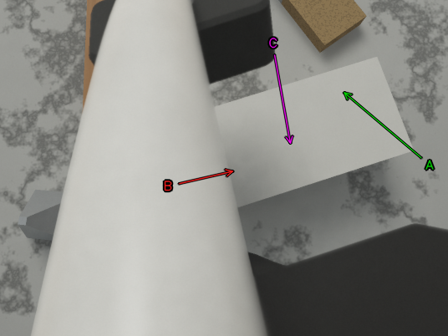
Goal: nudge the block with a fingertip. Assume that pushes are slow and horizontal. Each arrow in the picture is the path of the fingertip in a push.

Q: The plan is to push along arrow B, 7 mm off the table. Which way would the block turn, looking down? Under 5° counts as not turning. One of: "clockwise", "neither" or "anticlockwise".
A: neither
